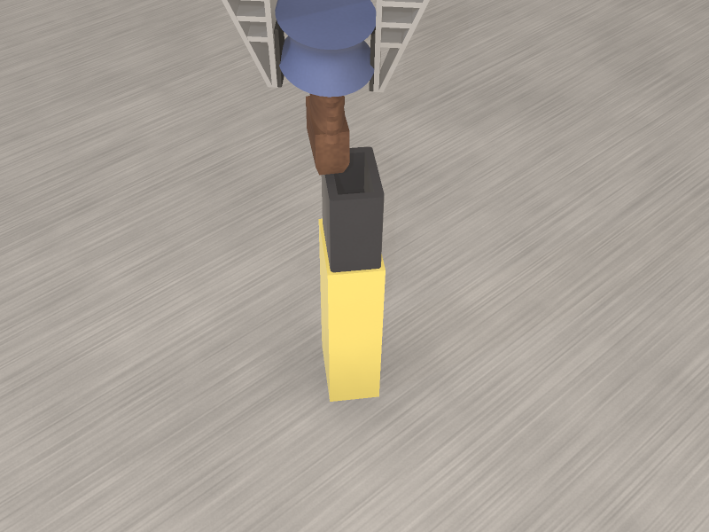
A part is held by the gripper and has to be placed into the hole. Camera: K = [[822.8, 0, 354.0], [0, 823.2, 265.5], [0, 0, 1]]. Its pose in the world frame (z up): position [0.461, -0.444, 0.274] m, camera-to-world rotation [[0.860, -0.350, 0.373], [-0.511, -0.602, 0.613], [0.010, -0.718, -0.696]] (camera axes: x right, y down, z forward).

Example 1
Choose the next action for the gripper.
Swing the part's back end 2.8 degrees away from the viewer, pivoting on its leading end. Turn it 2.7 degrees clockwise, as seen from its back end. Move the part 0.8 cm to the right and 0.7 cm toward the viewer. Then slide it straight in.

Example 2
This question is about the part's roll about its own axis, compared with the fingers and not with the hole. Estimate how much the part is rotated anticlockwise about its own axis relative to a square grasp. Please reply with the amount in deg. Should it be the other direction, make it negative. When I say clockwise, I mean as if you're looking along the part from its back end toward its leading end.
13.9

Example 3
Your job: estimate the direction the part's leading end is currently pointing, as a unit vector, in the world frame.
[0.02, 0.04, -1.00]

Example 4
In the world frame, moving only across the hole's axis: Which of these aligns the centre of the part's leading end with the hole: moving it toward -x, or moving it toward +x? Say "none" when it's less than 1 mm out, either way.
+x

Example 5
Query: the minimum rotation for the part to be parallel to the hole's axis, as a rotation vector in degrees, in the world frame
[-2, 1, 0]

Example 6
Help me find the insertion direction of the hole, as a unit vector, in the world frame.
[0.00, 0.00, -1.00]

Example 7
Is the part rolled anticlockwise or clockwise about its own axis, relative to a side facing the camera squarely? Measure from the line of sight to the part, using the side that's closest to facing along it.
anticlockwise
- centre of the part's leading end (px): x=327, y=159
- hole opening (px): x=351, y=172
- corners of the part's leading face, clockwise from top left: x=312, y=146, x=335, y=144, x=343, y=172, x=319, y=175
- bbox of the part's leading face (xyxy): [312, 144, 343, 175]
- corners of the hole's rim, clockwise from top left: x=330, y=154, x=364, y=152, x=374, y=191, x=337, y=194
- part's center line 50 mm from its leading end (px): x=326, y=27
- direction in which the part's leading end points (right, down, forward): [-0.01, 0.68, 0.73]

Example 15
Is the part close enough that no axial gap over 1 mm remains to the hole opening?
yes
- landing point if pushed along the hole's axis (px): x=327, y=160
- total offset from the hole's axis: 1.0 cm
